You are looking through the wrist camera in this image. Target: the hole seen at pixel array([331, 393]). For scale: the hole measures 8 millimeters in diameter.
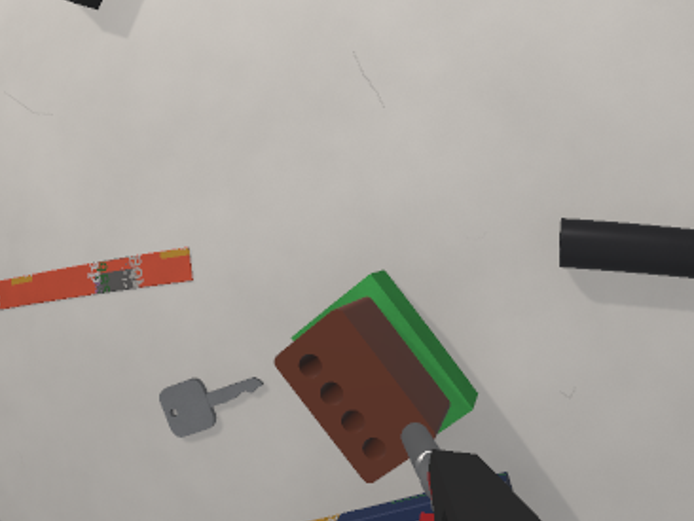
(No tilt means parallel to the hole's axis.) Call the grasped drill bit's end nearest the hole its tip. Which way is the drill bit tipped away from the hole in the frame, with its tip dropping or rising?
dropping

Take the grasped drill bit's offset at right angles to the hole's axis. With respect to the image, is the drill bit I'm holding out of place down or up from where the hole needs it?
down

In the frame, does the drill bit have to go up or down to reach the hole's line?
It has to go up in the frame.

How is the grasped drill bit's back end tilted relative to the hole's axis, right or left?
right

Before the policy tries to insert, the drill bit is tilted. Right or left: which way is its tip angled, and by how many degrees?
Left, 15.5 degrees
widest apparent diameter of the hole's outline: 24 px
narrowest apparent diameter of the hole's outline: 23 px
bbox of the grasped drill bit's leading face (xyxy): [403, 424, 425, 446]
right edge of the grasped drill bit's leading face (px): [425, 435]
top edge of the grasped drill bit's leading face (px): [414, 424]
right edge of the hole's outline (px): [343, 394]
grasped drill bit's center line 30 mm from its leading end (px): [428, 461]
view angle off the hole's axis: 21.3 degrees
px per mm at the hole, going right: 2.9
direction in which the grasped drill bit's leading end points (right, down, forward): [-0.04, -0.17, 0.99]
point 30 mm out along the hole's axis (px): [302, 417]
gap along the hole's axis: 31.5 mm
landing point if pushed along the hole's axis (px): [431, 407]
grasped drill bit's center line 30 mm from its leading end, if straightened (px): [393, 472]
